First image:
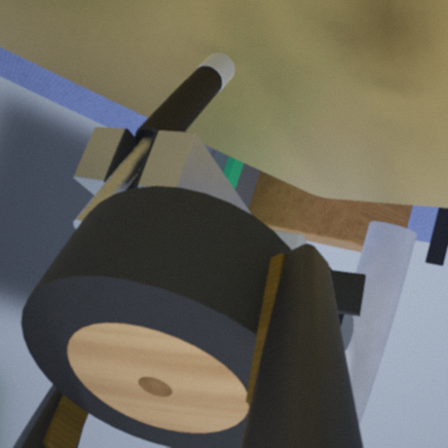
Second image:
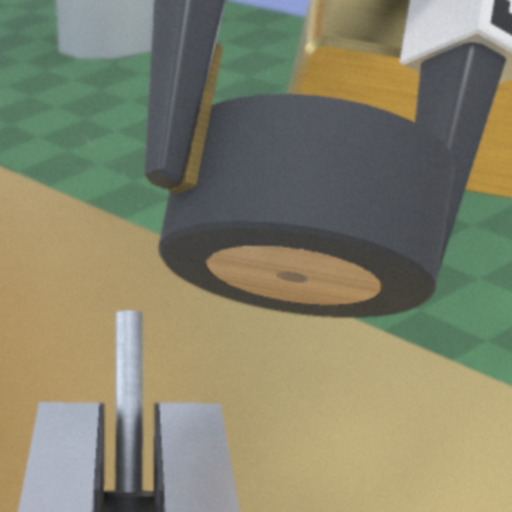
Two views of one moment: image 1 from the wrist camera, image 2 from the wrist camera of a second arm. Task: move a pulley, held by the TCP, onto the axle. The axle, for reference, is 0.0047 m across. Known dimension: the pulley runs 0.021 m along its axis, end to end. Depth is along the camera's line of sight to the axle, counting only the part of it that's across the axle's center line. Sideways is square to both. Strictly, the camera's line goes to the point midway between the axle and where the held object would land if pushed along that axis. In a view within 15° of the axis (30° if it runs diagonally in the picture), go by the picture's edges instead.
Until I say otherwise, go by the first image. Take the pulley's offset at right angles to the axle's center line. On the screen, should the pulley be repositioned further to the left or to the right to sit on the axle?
It should be repositioned further to the left.
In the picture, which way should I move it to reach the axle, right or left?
left
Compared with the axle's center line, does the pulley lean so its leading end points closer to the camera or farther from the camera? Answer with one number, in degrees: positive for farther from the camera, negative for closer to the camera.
14
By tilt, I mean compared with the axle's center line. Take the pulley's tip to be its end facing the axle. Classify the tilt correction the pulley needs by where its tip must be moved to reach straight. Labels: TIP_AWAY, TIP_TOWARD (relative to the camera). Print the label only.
TIP_TOWARD
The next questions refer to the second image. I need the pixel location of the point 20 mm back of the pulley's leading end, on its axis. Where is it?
[312, 163]
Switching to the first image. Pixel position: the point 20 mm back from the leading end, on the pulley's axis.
[156, 381]
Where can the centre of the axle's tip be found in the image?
[82, 228]
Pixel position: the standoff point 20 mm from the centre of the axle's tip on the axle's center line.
[29, 303]
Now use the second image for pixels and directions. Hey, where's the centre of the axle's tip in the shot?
[129, 312]
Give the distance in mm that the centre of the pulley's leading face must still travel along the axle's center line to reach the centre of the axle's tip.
5 mm
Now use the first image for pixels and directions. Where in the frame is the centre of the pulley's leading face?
[188, 290]
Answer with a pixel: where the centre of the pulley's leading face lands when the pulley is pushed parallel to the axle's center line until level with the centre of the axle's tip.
[199, 269]
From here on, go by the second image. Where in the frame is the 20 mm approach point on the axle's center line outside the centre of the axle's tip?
[130, 194]
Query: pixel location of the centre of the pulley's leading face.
[292, 277]
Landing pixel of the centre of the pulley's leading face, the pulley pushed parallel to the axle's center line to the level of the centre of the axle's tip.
[292, 309]
